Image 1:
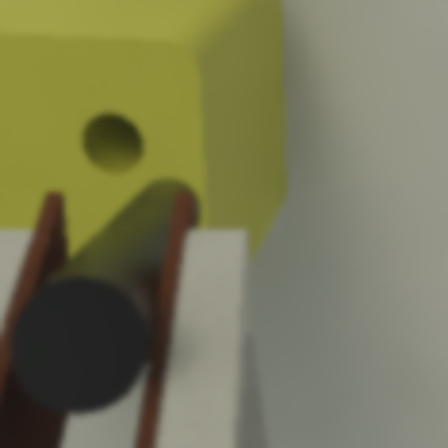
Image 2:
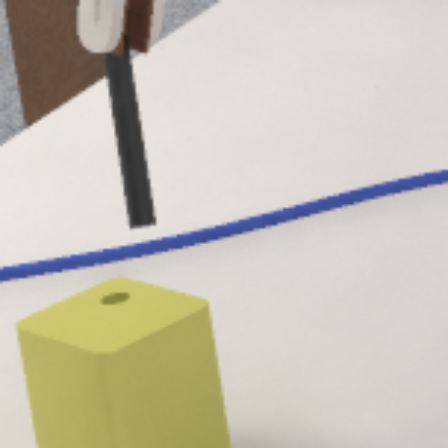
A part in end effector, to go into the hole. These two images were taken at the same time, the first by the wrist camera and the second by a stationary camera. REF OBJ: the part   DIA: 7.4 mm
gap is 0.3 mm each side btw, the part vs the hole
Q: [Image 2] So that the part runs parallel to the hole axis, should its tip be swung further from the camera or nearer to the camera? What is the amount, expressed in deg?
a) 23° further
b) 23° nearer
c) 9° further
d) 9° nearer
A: a

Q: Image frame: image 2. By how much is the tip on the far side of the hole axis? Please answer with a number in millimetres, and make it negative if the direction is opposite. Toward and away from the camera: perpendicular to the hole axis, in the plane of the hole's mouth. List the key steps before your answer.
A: Image 2: tip at (143, 226), hole at (115, 298)
Image 1: tip at (167, 212), hole at (112, 143)
Let g be the gap along the axis, d the offset away from image 2's camera, and s the offset to the right in image 2
s ≈ 10.3 mm
In image 2 it looks 17.4 mm out along the axis: 0.93 g + 0.36 d = 17.4
In image 1 it looks 1.3 mm out along the axis: 0.48 g - 0.87 d - 0.12 s = 1.3
Solving: g = 16.3 mm, d = 6.1 mm
So: 6.1
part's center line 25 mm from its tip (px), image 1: (149, 239)
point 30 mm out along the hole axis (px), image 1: (11, 248)
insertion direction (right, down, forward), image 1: [0.20, -0.31, 0.93]
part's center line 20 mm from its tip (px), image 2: (132, 153)
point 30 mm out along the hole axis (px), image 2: (98, 192)
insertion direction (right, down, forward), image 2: [0.13, 0.98, 0.16]
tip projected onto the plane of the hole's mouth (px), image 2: (152, 283)
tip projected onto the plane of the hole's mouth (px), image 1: (208, 157)

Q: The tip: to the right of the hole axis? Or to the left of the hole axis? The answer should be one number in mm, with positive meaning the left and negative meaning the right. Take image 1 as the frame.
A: -11.9

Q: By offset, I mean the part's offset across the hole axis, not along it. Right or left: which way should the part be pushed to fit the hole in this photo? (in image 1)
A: It should be pushed to the left.
